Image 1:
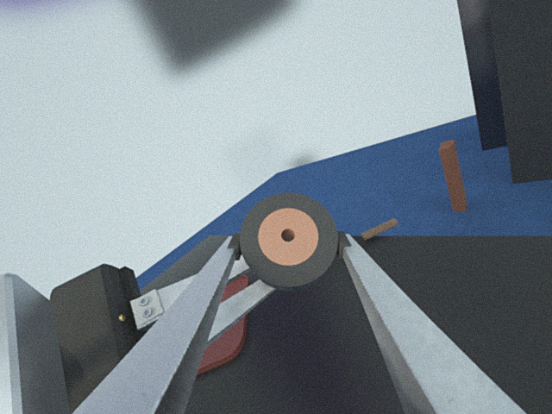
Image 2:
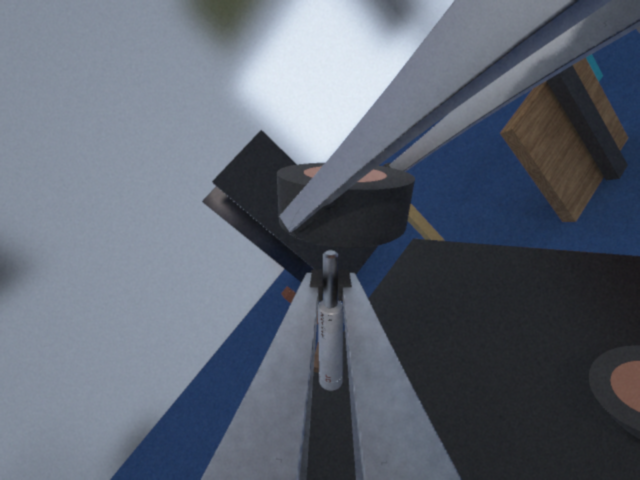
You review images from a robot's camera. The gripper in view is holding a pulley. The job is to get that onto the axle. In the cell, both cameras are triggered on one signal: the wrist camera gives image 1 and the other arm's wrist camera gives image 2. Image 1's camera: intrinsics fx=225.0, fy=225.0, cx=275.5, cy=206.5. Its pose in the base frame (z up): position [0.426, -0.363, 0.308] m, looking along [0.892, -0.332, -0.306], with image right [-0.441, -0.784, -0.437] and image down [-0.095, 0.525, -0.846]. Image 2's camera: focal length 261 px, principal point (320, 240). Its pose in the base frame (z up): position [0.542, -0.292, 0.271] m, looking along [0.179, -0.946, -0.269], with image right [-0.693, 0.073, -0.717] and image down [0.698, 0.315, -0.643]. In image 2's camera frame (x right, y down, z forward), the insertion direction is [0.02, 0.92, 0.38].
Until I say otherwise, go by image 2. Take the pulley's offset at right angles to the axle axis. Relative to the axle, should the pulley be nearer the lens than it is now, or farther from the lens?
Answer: Farther
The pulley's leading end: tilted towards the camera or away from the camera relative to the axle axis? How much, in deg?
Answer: away, 2 degrees
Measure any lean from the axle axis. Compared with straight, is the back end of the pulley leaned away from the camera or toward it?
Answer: Toward the camera
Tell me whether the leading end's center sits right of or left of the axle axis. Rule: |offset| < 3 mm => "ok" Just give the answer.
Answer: right
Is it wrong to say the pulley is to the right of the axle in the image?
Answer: No
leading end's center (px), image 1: (288, 245)
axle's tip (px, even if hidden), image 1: (288, 246)
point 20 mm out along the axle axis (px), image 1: (287, 236)
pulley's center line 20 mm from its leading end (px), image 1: (288, 235)
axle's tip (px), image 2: (330, 252)
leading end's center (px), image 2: (341, 220)
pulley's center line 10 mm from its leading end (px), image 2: (343, 199)
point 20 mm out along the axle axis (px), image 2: (330, 213)
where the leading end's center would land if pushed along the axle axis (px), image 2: (341, 255)
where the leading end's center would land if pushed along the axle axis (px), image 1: (288, 254)
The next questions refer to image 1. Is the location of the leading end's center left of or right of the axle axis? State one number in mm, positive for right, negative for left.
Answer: 0
